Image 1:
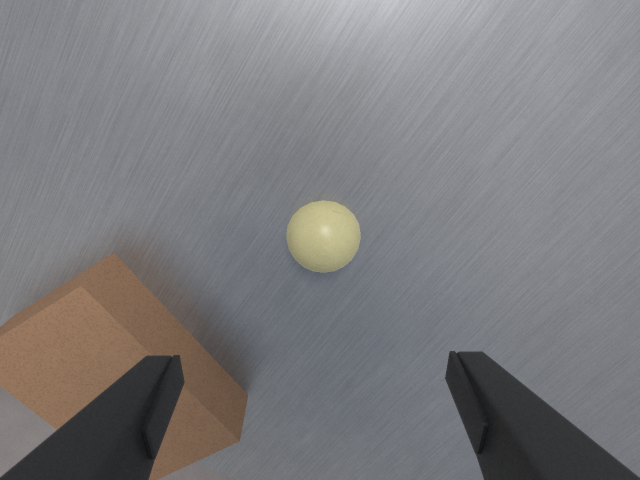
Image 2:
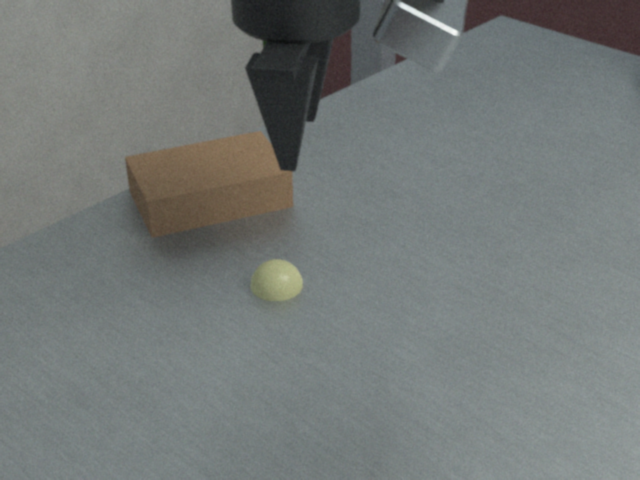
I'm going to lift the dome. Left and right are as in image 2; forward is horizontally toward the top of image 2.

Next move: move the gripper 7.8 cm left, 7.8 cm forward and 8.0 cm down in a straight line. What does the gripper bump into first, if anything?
The sponge
